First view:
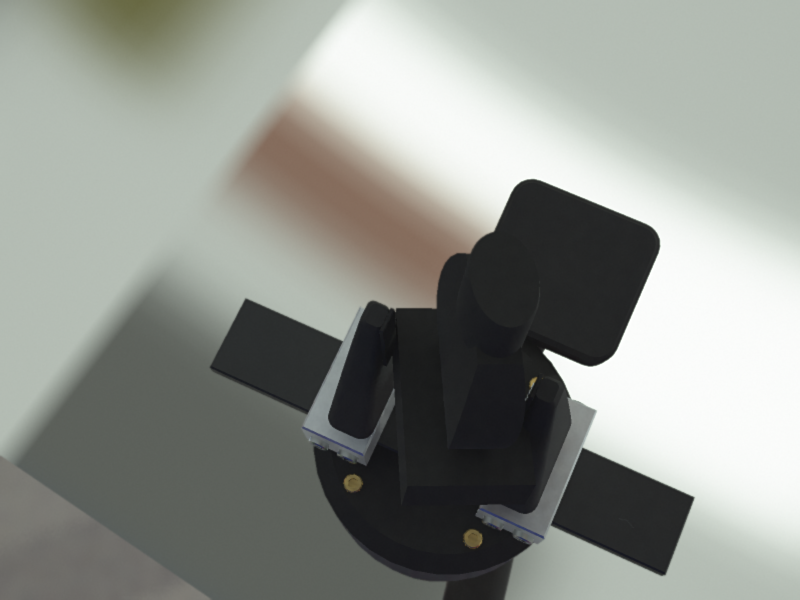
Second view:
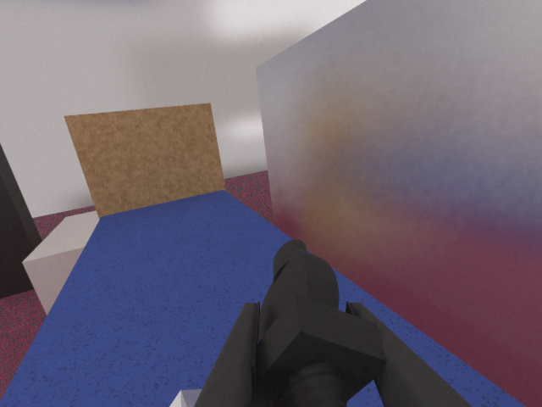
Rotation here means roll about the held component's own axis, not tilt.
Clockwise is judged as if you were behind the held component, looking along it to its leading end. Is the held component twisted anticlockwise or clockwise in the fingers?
Clockwise
